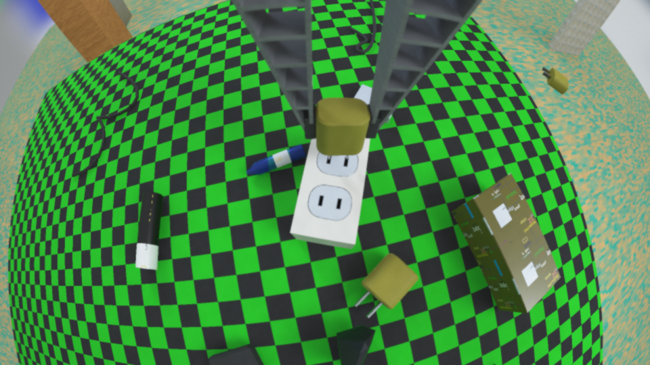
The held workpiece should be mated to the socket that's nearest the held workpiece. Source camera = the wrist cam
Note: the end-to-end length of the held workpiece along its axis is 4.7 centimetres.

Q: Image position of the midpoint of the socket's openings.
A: [337, 160]
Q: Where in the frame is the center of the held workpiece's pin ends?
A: [337, 155]
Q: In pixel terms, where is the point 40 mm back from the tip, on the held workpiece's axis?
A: [342, 117]
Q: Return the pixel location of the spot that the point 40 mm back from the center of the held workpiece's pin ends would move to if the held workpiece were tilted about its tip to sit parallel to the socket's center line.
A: [339, 124]
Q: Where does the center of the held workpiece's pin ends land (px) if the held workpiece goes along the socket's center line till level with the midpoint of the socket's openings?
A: [337, 160]
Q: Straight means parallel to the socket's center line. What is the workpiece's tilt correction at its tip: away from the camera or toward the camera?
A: The tip needs 8° away from the camera.
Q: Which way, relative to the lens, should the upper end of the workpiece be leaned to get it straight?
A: Toward the lens
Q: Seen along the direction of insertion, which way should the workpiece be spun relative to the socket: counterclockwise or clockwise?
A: It should be spun clockwise.
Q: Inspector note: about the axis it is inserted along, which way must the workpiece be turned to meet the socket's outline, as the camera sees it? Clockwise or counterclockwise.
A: clockwise
